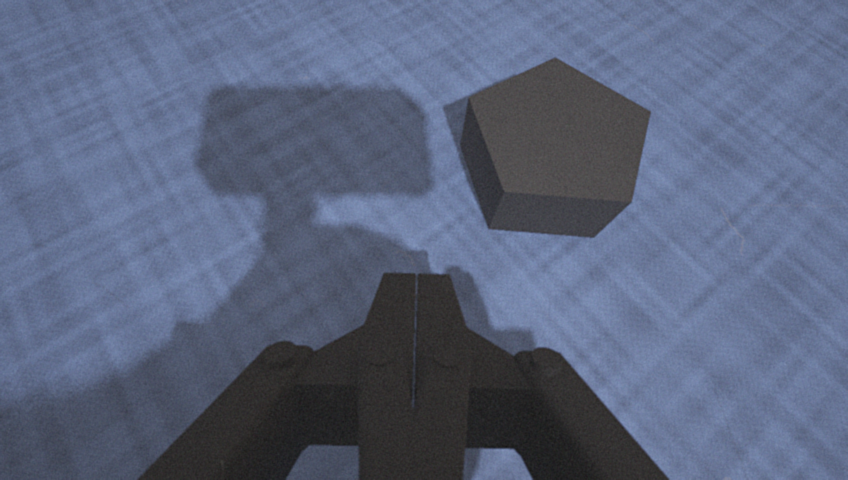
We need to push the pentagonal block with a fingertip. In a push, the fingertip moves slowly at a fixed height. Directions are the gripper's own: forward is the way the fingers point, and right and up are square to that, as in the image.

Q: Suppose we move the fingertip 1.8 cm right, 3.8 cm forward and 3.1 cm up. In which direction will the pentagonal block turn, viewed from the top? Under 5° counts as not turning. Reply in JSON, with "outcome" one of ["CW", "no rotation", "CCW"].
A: {"outcome": "CW"}

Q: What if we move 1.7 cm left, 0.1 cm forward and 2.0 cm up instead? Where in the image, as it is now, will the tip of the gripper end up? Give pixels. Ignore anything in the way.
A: (337, 216)

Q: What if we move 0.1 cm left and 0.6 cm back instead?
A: (412, 316)
